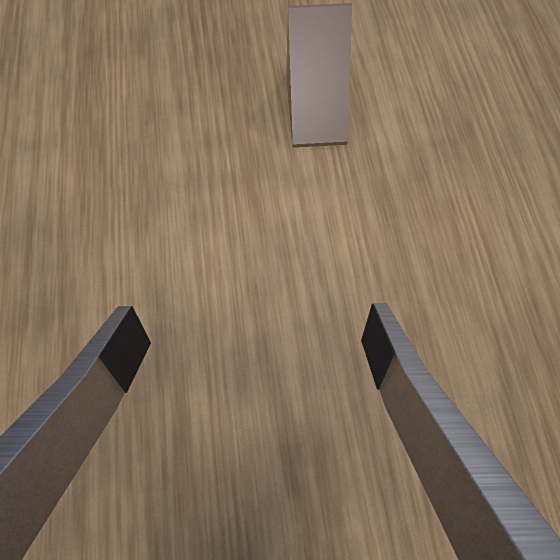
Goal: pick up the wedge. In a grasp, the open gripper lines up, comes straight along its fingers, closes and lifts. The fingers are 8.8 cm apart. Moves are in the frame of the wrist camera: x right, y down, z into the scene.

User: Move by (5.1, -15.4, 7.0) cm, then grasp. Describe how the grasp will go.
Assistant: It's held firmly, and lifts cleanly.

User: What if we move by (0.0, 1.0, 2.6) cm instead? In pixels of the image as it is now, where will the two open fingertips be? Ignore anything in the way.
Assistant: (171, 335) and (348, 333)

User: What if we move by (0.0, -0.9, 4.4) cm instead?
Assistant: (184, 295) and (339, 294)
